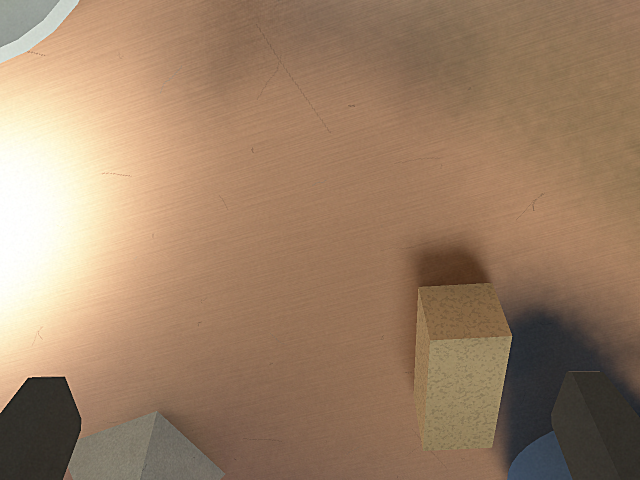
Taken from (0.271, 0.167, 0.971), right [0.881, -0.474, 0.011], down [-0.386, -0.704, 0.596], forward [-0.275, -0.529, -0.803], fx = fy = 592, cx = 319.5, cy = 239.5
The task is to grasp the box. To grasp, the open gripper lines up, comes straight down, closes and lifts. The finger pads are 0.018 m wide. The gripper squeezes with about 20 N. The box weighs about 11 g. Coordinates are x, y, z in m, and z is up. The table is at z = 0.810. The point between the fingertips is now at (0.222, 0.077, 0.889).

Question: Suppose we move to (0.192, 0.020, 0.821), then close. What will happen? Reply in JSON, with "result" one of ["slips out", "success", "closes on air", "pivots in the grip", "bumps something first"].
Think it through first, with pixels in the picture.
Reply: Open fingertips: (176, 361) and (456, 358)
Their height above the table: 0.011 m
Way in: a finger hits the box at (480, 378).
Answer: {"result": "bumps something first"}

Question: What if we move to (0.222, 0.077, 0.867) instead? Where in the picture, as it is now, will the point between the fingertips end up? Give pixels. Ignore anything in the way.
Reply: (316, 323)

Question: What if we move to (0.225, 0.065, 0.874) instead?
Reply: (350, 371)
